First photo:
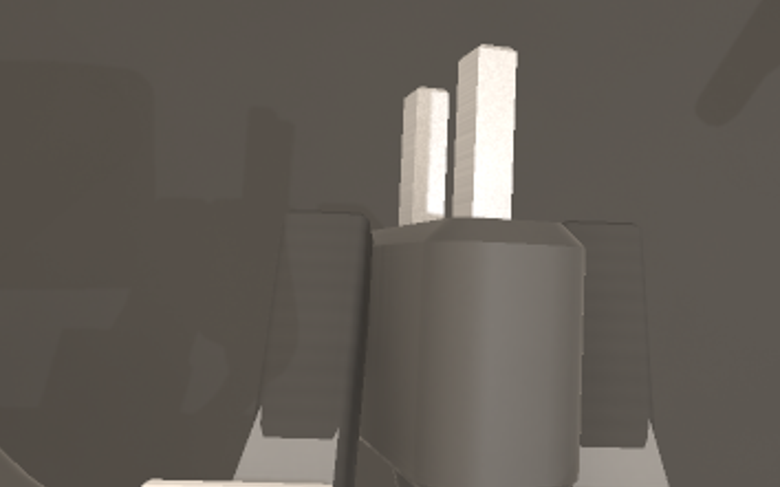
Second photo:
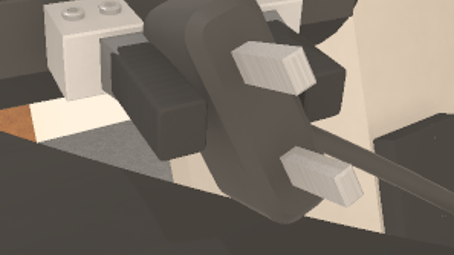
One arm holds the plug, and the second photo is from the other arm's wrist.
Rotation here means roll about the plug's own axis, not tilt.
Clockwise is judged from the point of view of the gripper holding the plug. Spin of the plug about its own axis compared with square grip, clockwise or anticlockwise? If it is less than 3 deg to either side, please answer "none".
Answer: Clockwise

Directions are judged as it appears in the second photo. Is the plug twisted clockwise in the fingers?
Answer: No

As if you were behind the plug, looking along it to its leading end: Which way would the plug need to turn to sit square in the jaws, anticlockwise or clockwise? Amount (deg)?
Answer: Anticlockwise, 18.8 deg

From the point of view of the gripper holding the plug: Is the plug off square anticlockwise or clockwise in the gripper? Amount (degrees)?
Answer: Clockwise, 18.8 deg
